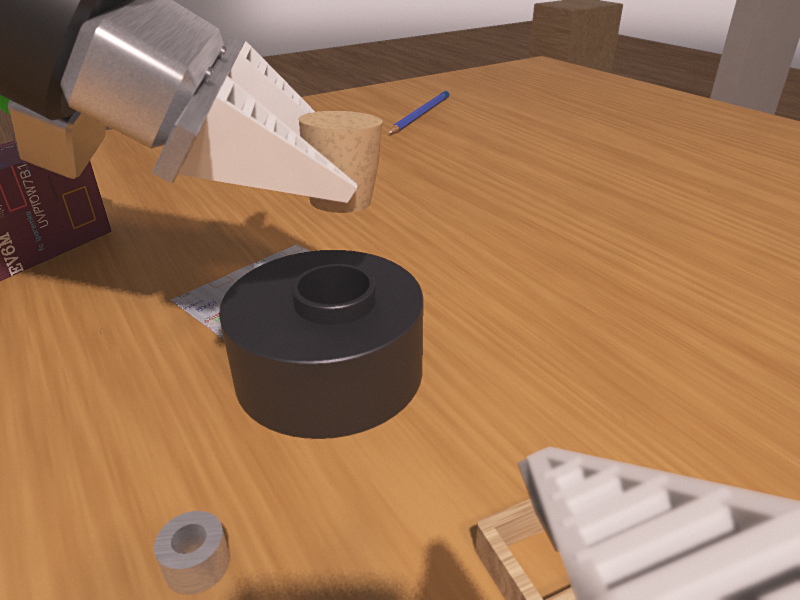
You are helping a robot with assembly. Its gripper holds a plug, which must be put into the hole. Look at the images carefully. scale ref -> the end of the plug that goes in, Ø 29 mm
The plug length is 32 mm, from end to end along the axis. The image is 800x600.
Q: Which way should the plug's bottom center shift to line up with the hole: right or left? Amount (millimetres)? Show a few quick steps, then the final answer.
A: Bottom at (340, 202), hole at (333, 284)
Gap along the axis ≈ 33.4 mm
Pushed straight in, it lands at (345, 274)
Its miss has a component of 12.5 px right
Scale that way ≈ 2.4 px/mm
Offset = 12.5 / 2.4 = 5.2 mm
So: 5.2 mm left
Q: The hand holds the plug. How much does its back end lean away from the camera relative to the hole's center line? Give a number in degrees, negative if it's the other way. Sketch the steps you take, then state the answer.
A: If it were straight, the plug would be seen about 66° from end-on
It's seen about 70° from end-on
Its back end leans 70 - 66 = 4° farther from the camera, so its bottom points closer to the camera
So: 4
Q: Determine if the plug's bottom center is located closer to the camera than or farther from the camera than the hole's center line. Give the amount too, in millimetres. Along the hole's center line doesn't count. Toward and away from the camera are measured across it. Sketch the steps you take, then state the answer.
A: Bottom at (340, 202), hole at (333, 284)
Gap along the axis ≈ 33.4 mm
Pushed straight in, it lands at (345, 274)
Its miss has a component of 8.4 px farther from the camera
Scale that way ≈ 1.24 px/mm
Offset = 8.4 / 1.24 = 6.8 mm
So: 6.8 mm farther
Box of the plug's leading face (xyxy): [310, 192, 370, 212]
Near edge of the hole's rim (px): (334, 304)
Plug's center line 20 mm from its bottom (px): (340, 151)
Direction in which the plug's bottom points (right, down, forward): [-0.05, 0.88, 0.48]
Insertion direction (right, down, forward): [0.01, 0.83, 0.55]
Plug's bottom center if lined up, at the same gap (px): (327, 210)
